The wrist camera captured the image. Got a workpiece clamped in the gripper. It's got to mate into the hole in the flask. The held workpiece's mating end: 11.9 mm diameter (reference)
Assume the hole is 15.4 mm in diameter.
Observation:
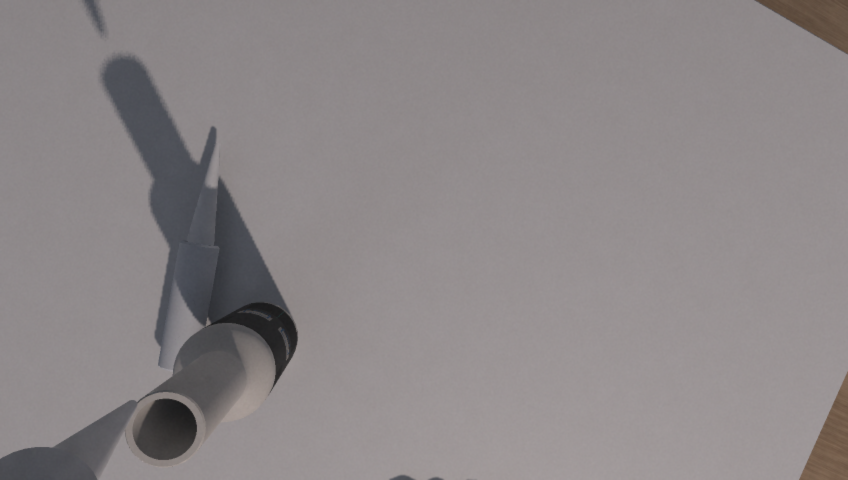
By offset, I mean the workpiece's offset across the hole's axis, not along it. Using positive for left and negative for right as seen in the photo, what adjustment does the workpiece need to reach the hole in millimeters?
-4 mm

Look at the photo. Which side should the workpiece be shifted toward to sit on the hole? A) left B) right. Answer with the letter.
B

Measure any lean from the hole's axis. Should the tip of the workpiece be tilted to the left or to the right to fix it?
The tip should be tilted to the right.

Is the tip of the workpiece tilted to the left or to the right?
The tip is tilted to the left.

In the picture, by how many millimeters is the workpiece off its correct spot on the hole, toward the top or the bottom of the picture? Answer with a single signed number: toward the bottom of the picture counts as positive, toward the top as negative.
-9 mm

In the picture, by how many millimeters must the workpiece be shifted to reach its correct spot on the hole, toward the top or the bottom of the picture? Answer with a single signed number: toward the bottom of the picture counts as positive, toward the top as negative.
+9 mm

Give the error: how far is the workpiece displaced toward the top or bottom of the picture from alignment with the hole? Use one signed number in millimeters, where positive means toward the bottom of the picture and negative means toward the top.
-9 mm
